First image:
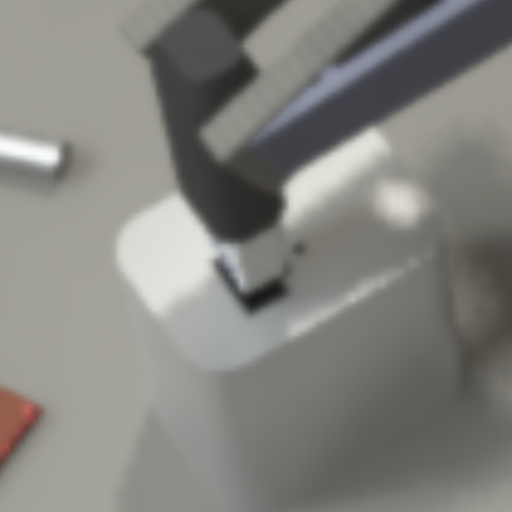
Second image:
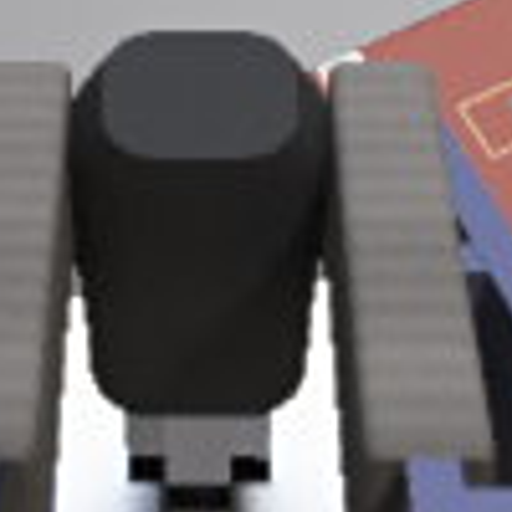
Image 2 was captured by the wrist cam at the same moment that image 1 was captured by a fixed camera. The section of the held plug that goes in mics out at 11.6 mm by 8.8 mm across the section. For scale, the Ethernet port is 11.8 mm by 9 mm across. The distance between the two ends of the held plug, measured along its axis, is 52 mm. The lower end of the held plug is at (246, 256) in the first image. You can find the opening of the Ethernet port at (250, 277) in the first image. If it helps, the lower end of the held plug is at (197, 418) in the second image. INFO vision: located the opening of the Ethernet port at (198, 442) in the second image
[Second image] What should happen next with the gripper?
It's lined up and straight, so push it straight in.
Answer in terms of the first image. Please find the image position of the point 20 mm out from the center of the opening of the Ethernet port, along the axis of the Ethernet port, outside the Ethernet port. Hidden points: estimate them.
(234, 200)
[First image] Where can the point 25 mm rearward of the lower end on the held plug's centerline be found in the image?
(225, 158)
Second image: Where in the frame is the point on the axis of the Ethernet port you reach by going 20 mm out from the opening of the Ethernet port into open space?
(198, 346)
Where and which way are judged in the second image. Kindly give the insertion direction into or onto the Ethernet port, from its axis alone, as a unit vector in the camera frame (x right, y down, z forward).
[0.00, 0.55, 0.83]
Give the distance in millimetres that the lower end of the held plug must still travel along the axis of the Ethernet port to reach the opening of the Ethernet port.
6 mm
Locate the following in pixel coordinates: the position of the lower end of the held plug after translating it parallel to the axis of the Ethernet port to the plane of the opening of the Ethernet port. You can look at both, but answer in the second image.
(197, 443)
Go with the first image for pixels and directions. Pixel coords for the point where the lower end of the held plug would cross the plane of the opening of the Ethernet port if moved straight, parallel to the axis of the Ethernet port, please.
(250, 277)
